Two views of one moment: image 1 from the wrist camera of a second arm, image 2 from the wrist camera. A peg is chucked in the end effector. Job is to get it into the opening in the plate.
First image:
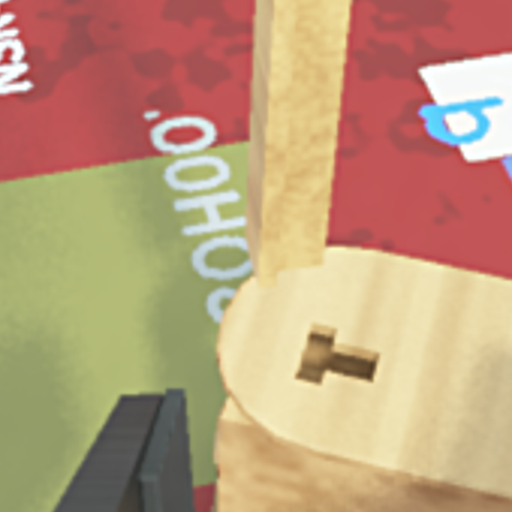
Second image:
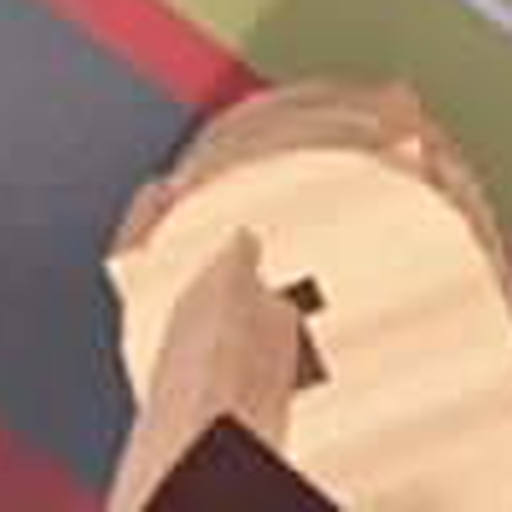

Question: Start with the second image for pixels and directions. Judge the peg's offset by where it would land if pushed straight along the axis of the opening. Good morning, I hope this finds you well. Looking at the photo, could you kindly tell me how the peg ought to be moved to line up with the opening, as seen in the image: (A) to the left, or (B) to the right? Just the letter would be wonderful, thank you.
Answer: B
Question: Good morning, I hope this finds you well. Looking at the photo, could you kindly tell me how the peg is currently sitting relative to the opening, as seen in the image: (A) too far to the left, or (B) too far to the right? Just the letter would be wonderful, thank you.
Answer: A
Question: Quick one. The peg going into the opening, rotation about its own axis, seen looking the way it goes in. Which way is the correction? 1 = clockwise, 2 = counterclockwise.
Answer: 1
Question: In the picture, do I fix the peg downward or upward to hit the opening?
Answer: Fix it downward in the picture.
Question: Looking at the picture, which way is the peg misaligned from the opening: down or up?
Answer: Up
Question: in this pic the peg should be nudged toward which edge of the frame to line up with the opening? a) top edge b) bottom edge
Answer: b
